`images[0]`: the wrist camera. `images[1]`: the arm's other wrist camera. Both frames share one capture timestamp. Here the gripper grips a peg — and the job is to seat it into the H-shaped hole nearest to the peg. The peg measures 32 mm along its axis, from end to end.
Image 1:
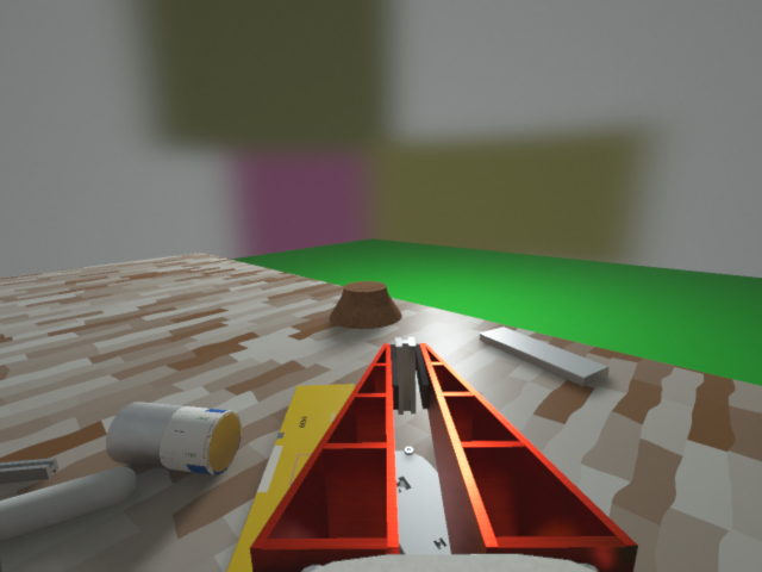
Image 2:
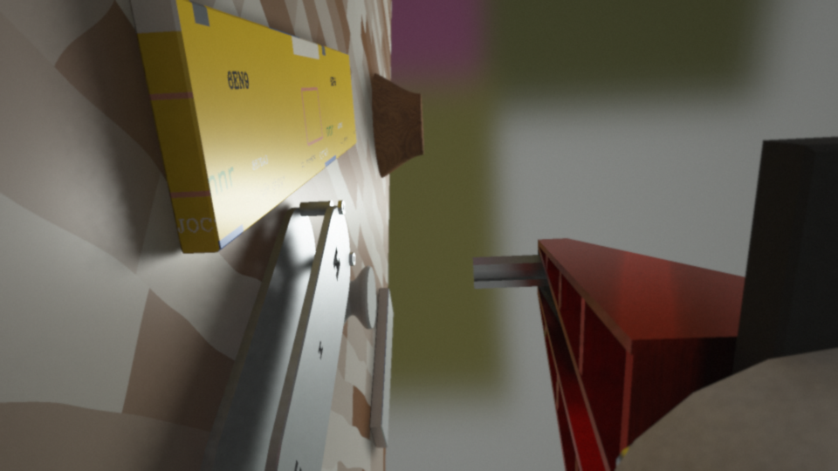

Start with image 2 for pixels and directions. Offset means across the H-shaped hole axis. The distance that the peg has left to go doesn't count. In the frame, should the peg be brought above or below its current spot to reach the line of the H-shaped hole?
Above
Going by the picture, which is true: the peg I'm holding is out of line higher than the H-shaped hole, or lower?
lower
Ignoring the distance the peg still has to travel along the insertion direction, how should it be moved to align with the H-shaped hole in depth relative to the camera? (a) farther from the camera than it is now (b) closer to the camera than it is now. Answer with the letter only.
a
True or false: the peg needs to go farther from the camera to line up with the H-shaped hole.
True
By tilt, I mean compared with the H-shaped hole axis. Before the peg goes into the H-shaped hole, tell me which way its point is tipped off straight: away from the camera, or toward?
Away
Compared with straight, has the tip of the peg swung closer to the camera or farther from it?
farther
